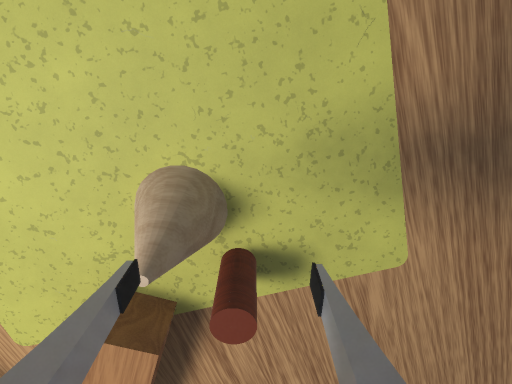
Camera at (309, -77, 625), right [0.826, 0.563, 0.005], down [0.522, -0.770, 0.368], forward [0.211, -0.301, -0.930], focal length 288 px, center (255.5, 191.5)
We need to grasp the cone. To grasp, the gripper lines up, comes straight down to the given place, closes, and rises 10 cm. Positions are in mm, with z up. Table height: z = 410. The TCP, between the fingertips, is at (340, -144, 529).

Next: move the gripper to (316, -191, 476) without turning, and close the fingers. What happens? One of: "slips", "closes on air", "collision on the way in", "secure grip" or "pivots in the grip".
secure grip

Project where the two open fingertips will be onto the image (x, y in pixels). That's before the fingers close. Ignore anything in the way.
(100, 250) and (214, 252)

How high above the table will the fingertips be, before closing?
66 mm
